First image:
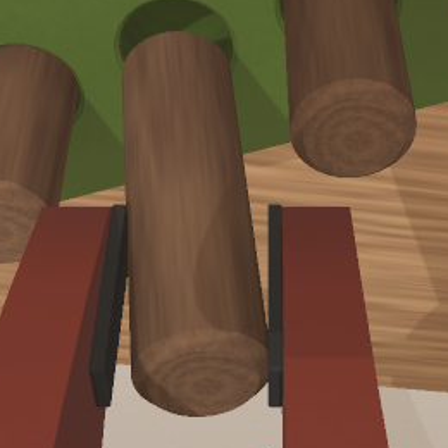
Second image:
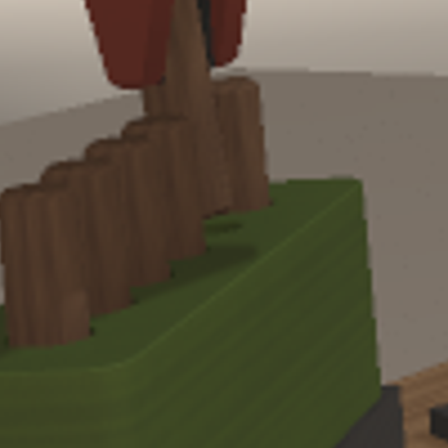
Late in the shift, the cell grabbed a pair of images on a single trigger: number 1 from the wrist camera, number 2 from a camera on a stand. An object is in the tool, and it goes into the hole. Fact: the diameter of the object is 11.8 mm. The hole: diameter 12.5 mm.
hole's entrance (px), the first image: (176, 50)
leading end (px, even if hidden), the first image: (175, 69)
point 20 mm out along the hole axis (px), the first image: (167, 172)
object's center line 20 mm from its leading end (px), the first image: (187, 198)
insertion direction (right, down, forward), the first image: [-0.02, -0.72, 0.69]
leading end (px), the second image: (198, 214)
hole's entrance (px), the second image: (204, 228)
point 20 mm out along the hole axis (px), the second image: (193, 111)
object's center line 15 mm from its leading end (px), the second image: (183, 129)
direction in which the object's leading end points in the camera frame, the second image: [0.15, 0.98, 0.15]
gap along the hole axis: 2 mm
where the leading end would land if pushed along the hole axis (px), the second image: (200, 228)
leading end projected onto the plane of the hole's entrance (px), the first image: (176, 56)
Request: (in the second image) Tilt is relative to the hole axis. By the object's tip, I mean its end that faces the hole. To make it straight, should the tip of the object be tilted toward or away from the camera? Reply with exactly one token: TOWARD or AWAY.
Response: TOWARD
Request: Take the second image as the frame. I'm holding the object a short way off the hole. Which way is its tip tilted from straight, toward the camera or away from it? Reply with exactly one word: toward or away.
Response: away
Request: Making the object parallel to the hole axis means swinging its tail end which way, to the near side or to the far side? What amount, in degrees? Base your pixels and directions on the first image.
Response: near side, 1°
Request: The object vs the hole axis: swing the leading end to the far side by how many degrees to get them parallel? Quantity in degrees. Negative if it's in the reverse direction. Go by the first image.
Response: 1
